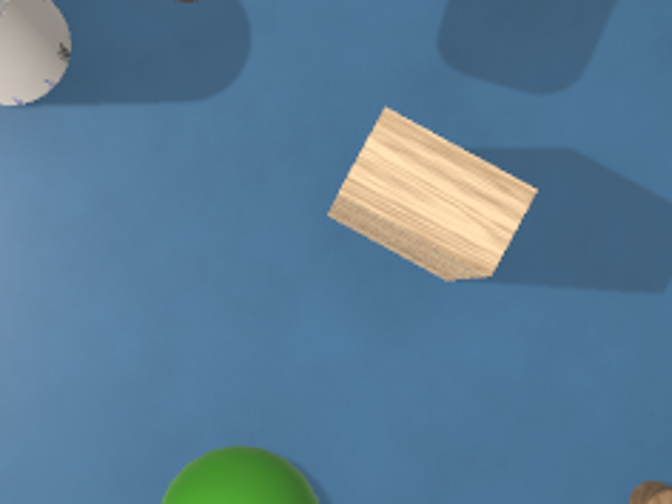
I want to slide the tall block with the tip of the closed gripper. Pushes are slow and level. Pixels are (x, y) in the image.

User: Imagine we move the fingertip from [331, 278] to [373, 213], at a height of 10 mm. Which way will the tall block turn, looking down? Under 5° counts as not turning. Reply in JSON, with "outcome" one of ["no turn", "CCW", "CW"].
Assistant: {"outcome": "CW"}
